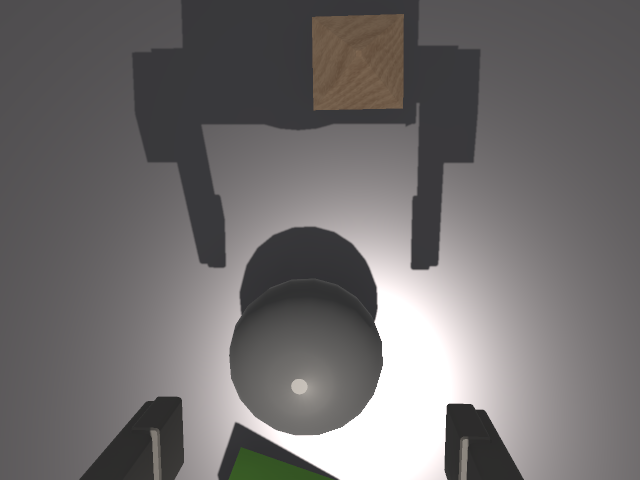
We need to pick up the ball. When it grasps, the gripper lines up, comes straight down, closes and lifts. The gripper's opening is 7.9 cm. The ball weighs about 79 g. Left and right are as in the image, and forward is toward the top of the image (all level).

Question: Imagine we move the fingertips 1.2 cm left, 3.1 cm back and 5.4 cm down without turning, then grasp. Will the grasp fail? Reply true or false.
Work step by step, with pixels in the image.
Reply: Open fingertips: (197, 436) and (388, 441)
Their height above the table: 3.9 cm
Way in: clear.
The fingers overlap it by 1.3 cm from their tips.
They only catch its edge, so the first finger pushes it aside.
Answer: true
